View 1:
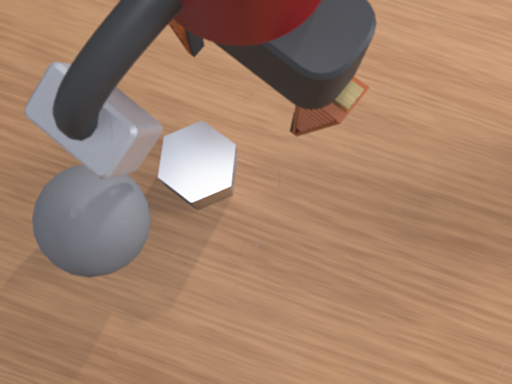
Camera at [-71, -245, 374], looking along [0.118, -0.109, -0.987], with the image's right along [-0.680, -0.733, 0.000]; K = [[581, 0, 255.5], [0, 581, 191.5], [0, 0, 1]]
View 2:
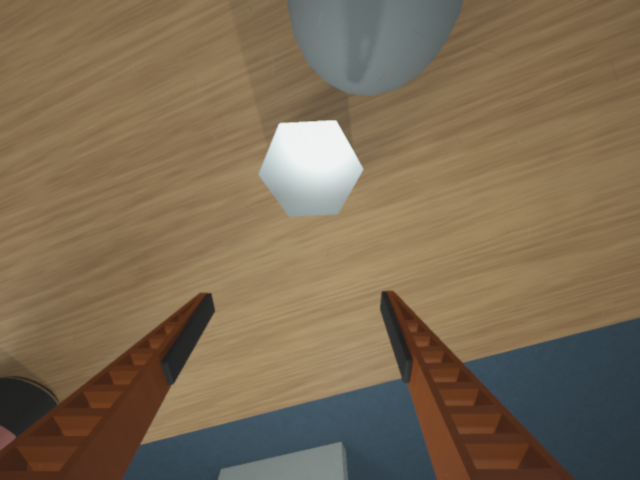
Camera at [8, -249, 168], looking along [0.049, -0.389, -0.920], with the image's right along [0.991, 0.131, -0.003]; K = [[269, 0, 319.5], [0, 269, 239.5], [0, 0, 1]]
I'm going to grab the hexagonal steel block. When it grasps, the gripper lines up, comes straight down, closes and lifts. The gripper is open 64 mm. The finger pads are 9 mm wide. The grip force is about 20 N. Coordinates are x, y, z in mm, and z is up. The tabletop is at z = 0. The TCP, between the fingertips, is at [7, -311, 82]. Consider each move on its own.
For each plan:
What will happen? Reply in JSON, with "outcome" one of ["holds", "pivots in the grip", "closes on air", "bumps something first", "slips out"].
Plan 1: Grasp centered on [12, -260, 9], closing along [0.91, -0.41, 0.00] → {"outcome": "holds"}
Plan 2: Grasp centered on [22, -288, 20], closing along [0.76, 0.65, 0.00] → {"outcome": "slips out"}
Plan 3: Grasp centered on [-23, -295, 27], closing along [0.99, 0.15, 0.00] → {"outcome": "bumps something first"}
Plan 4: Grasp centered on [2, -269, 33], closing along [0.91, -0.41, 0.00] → {"outcome": "holds"}
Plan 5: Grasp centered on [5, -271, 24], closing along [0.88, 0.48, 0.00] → {"outcome": "holds"}
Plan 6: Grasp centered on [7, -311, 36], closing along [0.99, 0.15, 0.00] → {"outcome": "closes on air"}
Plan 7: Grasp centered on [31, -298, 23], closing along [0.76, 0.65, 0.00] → {"outcome": "closes on air"}
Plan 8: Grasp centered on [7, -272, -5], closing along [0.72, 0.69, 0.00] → {"outcome": "bumps something first"}
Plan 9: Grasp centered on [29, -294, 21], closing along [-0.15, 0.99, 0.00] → {"outcome": "bumps something first"}
